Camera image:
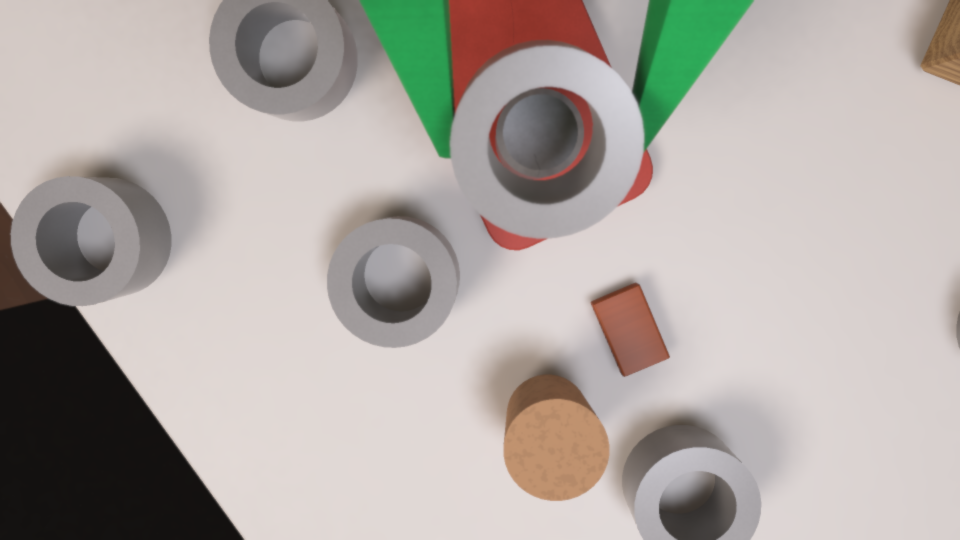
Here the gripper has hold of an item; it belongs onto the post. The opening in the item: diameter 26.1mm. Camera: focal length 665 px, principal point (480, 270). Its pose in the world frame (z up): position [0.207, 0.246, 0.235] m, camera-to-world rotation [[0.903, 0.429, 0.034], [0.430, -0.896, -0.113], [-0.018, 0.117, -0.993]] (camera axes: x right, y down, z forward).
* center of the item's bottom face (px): (540, 129)
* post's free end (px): (540, 132)
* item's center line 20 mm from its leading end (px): (545, 145)
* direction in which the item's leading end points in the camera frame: [0.02, -0.38, 0.93]

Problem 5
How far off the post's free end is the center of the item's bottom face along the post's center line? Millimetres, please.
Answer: Can't tell exactly from nearly end-on: probably 20 to 40 mm. A side view would help.
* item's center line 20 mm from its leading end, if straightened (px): (547, 120)
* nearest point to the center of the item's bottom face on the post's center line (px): (547, 123)
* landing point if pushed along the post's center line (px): (534, 137)

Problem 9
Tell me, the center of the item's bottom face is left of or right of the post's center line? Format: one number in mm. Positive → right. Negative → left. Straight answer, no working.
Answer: -1.7

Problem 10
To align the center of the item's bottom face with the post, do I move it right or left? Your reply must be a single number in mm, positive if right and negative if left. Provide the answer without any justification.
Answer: 1.7

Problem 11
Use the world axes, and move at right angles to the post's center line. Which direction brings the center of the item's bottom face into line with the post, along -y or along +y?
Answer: +y

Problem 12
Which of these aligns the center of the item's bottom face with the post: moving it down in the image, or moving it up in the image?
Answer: up

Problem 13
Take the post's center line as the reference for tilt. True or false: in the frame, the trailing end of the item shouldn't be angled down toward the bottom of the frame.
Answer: True

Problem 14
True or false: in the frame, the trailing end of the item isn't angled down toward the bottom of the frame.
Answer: False

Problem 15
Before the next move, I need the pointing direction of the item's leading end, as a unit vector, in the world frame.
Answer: [-0.11, 0.24, -0.96]

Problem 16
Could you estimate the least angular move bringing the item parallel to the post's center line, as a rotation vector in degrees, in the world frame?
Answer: [-14, -6, 0]

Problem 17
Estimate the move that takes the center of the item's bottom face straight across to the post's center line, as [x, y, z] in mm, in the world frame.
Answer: [1.0, 1.9, 0.0]
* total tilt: 16°
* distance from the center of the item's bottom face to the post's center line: 2.2 mm
